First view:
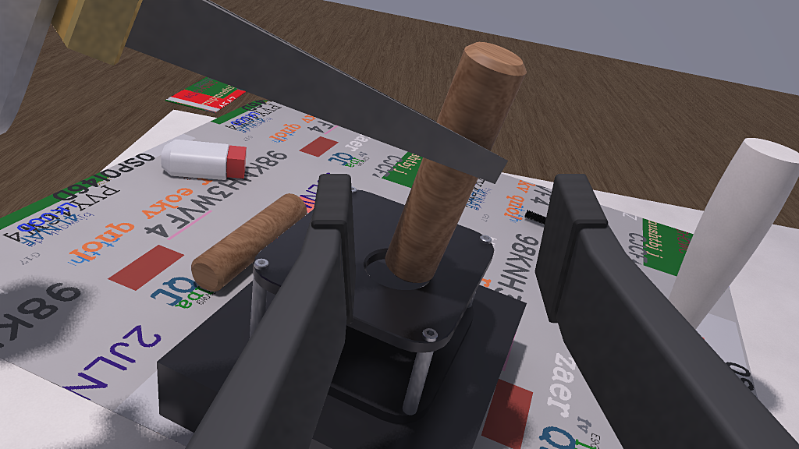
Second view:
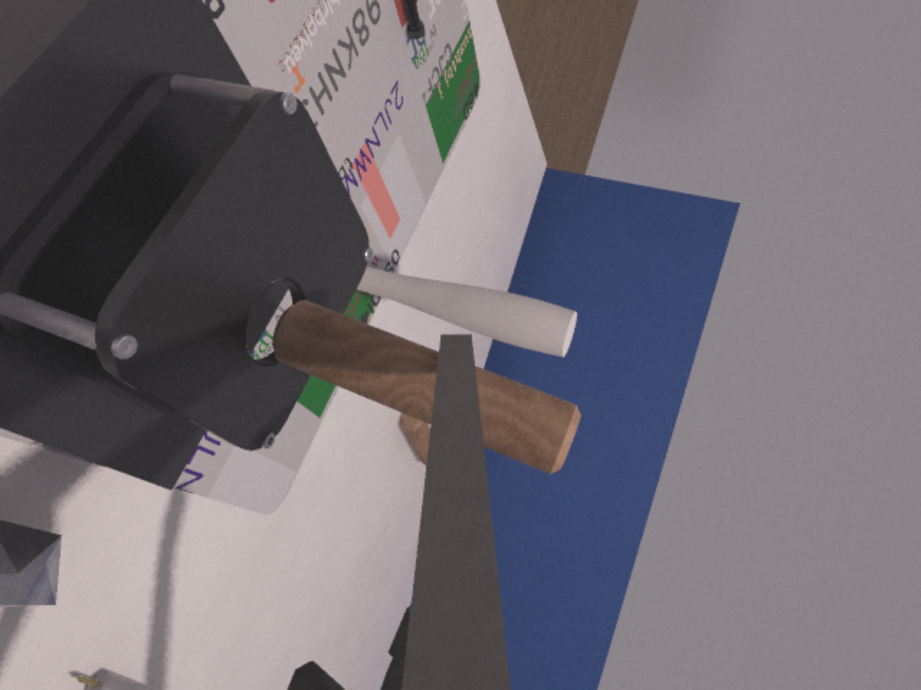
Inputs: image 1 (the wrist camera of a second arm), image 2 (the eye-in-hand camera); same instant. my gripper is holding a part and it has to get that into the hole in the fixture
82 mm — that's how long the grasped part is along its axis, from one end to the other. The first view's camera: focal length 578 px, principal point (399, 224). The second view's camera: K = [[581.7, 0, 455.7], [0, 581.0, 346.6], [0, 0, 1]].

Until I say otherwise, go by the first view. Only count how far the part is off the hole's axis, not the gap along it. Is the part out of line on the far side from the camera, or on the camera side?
On the camera side, 0.6 mm.

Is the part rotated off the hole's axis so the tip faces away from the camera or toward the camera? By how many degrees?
3.5° away

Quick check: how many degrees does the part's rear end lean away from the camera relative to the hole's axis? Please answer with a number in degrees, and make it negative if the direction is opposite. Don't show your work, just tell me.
-3.5

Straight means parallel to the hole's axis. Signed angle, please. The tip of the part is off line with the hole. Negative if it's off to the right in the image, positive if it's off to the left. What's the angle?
7.7°

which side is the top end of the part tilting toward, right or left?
right
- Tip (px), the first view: (408, 268)
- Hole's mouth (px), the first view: (398, 268)
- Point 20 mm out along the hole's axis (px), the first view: (408, 221)
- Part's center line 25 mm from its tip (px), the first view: (431, 214)
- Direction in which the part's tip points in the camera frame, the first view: [-0.30, 0.77, 0.56]
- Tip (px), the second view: (288, 329)
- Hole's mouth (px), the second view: (278, 322)
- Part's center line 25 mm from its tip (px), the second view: (368, 361)
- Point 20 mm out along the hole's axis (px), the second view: (340, 342)
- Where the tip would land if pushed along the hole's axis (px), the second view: (284, 328)
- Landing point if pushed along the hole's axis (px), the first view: (407, 271)
